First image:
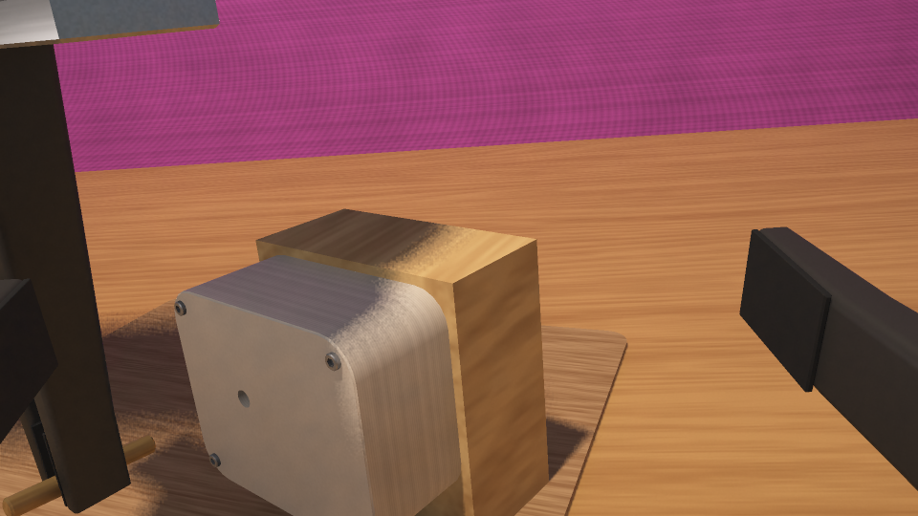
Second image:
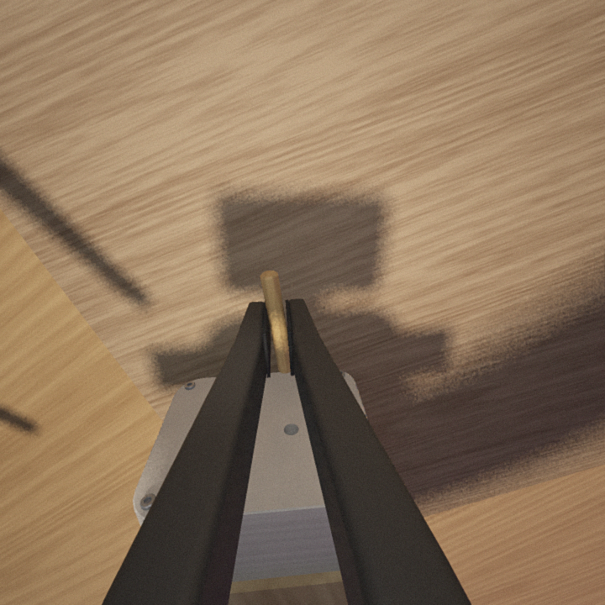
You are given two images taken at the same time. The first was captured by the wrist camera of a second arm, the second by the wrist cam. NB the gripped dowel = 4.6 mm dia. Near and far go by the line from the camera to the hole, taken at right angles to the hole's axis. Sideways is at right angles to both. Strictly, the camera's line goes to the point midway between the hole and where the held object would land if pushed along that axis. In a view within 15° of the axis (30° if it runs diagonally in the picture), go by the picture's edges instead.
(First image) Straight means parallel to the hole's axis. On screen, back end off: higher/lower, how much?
Higher, 3°
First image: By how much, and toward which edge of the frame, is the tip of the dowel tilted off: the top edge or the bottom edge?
3° toward the bottom edge
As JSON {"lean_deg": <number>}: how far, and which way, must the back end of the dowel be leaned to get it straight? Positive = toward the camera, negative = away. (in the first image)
{"lean_deg": -7}
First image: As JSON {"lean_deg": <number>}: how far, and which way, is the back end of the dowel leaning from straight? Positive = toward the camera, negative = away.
{"lean_deg": 7}
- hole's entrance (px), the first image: x=243, y=398
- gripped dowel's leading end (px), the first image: x=151, y=443
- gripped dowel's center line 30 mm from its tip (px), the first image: x=19, y=503
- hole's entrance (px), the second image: x=291, y=429
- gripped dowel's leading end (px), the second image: x=285, y=369
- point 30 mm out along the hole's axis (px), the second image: x=285, y=356
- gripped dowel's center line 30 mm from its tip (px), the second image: x=270, y=282
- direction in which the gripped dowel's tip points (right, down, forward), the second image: [0.11, 0.84, 0.53]
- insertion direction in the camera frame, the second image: [0.04, 0.90, 0.43]
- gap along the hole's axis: 26.3 mm
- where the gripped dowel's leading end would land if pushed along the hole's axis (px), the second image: x=290, y=432
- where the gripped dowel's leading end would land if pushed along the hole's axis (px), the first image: x=243, y=394
